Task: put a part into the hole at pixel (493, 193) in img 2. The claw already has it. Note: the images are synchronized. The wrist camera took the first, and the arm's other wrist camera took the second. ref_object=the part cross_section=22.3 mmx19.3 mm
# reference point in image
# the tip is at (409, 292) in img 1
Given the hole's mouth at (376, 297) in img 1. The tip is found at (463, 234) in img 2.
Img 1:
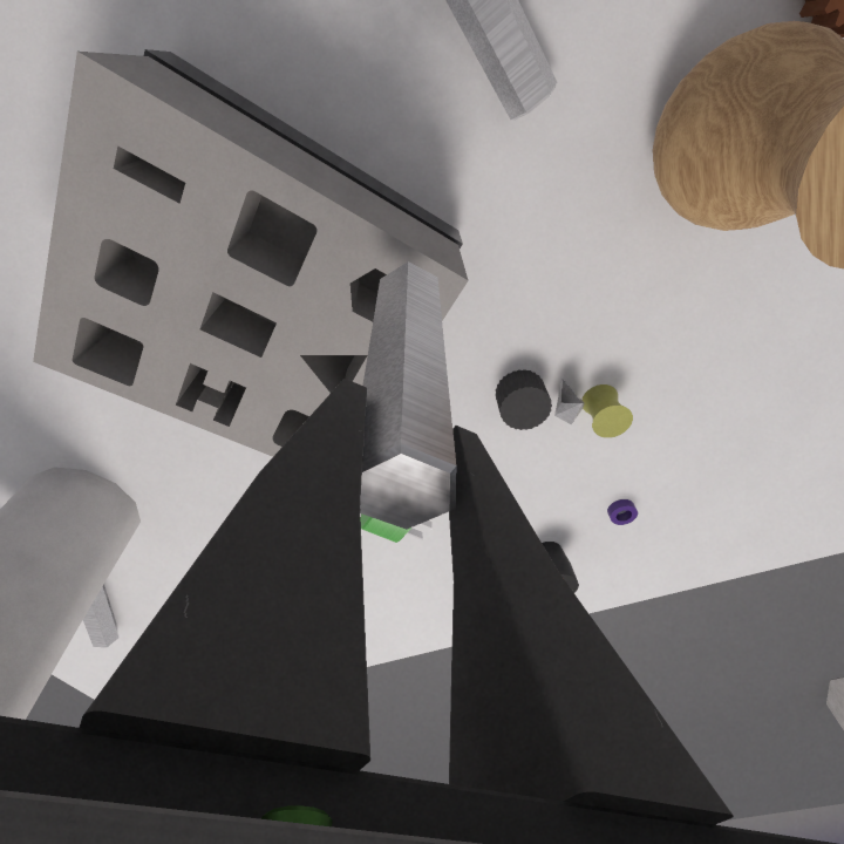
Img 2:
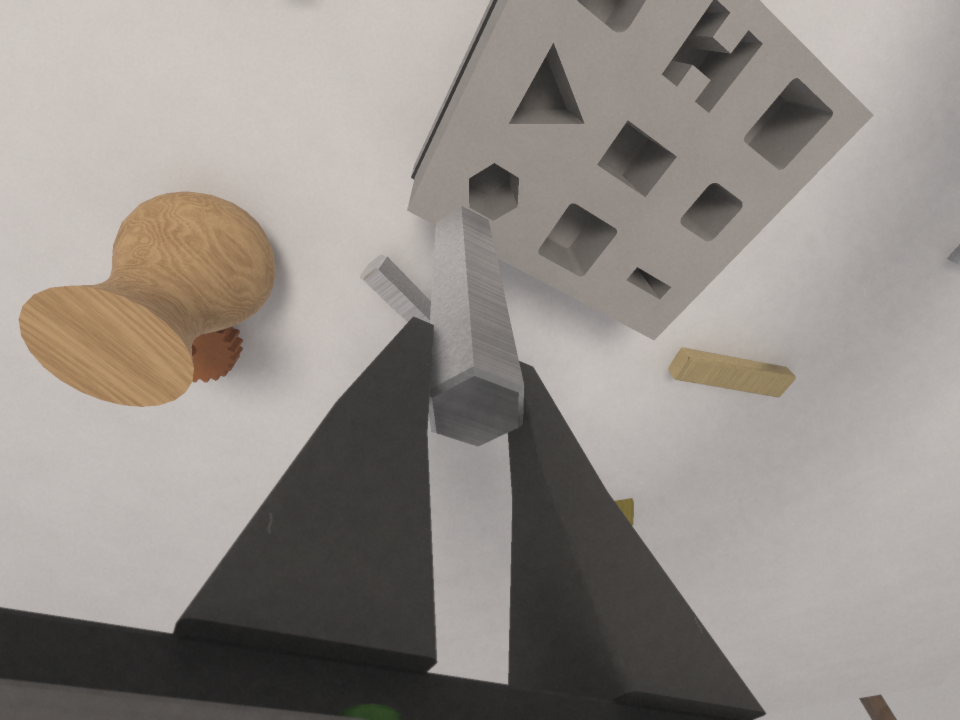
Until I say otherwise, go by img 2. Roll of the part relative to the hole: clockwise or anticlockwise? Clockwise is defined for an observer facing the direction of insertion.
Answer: Anticlockwise
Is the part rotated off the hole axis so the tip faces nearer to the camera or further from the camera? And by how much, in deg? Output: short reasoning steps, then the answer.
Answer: If it were straight, the part would be seen about 22° from end-on
It's seen about 21° from end-on
Its rear end leans 22 - 21 = 1° nearer to the camera, so its tip points further from the camera
Answer: 1° further
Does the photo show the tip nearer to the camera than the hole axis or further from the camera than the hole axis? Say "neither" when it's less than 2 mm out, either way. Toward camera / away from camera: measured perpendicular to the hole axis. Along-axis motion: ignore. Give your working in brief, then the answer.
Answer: Img 2: tip at (463, 234), hole at (493, 193)
Img 1: tip at (409, 292), hole at (376, 297)
Let g be the gap along the axis, d the offset away from img 2's camera, and s the offset to the right in img 2
s ≈ -13.9 mm
In img 2 it looks 11.4 mm out along the axis: 0.31 g + 0.94 d + 0.11 s = 11.4
In img 1 it looks -3.6 mm out along the axis: 0.37 g - 0.88 d + 0.3 s = -3.6
Solving: g = 19.2 mm, d = 7.4 mm
Answer: Further
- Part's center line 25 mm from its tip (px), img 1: (408, 324)
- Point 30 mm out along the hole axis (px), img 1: (371, 330)
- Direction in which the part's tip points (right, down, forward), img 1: [-0.01, -0.60, 0.80]
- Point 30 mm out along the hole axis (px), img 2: (500, 220)
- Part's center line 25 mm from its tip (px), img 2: (465, 262)
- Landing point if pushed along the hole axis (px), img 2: (462, 216)
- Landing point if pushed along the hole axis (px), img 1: (409, 274)
